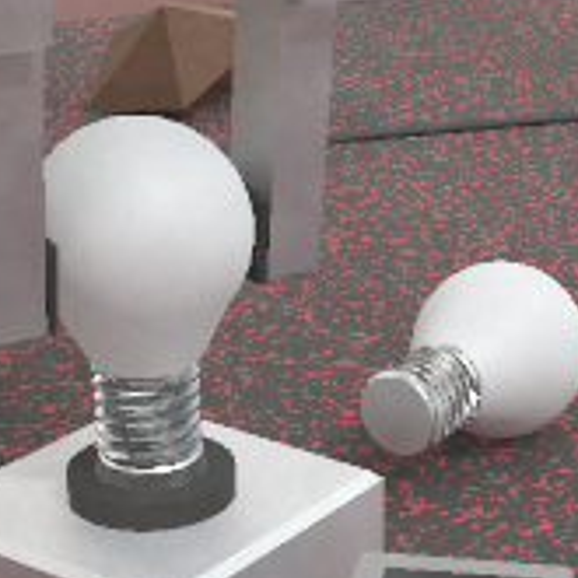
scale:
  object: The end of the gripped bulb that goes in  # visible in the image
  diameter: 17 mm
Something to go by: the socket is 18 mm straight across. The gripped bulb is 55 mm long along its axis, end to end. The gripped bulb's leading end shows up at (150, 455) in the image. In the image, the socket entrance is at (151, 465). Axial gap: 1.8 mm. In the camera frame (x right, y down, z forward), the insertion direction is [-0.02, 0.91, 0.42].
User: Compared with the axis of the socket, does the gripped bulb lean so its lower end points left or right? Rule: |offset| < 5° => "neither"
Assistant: neither
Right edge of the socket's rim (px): (207, 462)
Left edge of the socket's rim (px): (94, 468)
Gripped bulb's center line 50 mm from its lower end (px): (134, 152)
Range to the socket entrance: 30.4 cm
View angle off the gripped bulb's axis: 65°
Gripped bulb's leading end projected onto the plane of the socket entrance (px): (151, 465)
